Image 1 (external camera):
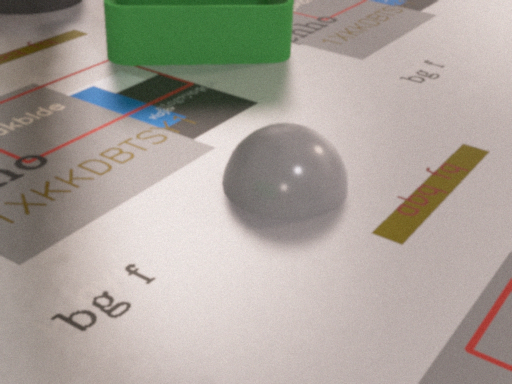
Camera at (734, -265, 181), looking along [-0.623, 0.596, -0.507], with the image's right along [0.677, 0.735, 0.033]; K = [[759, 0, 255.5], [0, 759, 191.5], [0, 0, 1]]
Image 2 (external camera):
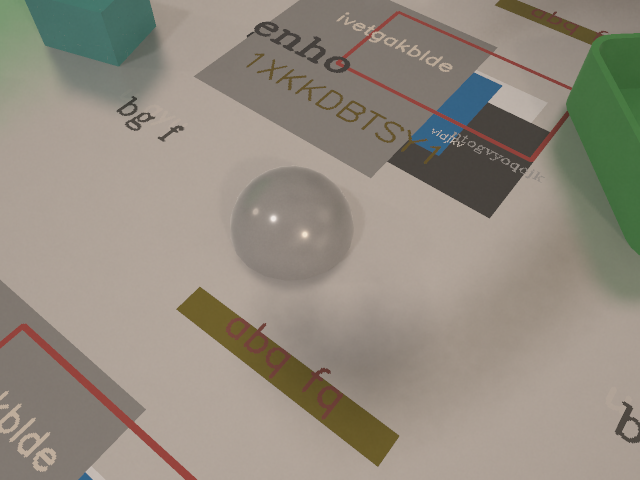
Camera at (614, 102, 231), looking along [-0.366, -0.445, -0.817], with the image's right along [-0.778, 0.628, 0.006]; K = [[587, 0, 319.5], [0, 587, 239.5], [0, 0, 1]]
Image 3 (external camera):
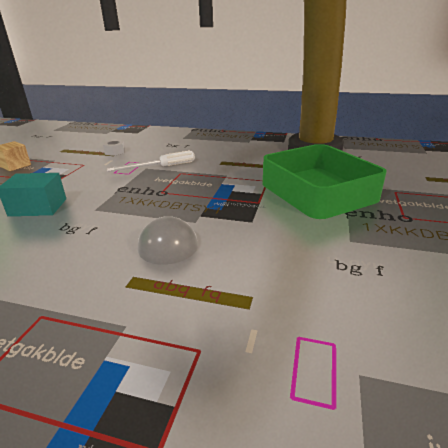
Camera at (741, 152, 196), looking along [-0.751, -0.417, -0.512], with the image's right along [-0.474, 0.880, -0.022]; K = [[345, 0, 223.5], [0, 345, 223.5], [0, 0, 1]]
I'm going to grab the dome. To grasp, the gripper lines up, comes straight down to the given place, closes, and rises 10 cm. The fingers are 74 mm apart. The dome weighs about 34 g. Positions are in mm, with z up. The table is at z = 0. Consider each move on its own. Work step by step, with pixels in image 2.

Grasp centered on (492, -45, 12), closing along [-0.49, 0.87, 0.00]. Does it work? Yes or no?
Open fingertips: (254, 157) and (394, 200)
Their height above the table: 12 mm
Way in: clear.
The fingers overlap it by 11 mm from their tips.
They only catch its edge, so the first finger pushes it aside.
Answer: No

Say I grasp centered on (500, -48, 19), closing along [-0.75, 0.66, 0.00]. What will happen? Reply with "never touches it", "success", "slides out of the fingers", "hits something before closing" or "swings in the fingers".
Open fingertips: (229, 169) and (383, 175)
Their height above the table: 19 mm
Way in: clear.
The fingers overlap it by 8 mm from their tips.
They meet a corner or a slope.
That's too steep for friction to hold.
Answer: slides out of the fingers
